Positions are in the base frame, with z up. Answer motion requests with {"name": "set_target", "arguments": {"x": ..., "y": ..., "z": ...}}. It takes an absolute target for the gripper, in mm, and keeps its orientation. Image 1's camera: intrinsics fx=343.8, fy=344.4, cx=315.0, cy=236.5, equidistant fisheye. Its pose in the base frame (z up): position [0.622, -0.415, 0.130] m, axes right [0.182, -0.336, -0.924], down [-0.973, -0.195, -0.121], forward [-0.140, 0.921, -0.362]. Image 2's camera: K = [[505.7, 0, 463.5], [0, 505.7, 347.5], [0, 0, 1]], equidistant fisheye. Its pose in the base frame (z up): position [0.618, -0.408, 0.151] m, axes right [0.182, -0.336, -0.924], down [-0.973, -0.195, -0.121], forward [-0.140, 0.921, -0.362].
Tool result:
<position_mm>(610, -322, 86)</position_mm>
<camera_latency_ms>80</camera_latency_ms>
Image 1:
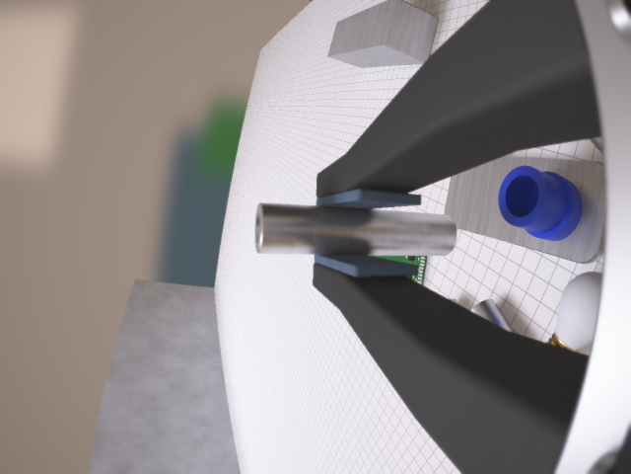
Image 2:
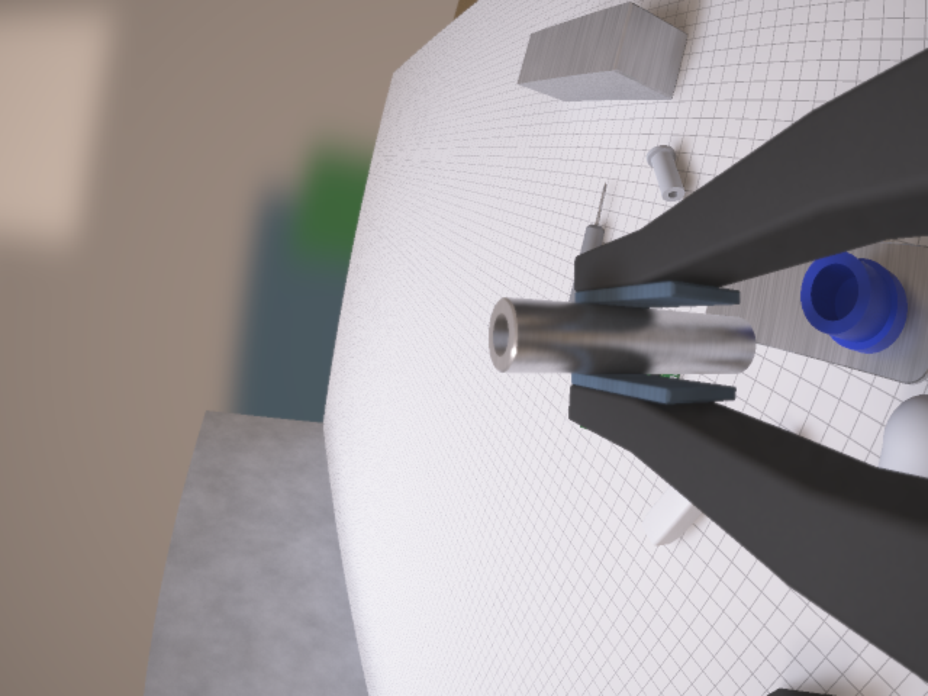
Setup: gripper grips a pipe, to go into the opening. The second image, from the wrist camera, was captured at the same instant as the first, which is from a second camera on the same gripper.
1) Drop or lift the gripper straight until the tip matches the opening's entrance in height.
{"name": "set_target", "arguments": {"x": 610, "y": -322, "z": 65}}
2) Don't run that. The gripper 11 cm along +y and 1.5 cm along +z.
{"name": "set_target", "arguments": {"x": 610, "y": -212, "z": 101}}
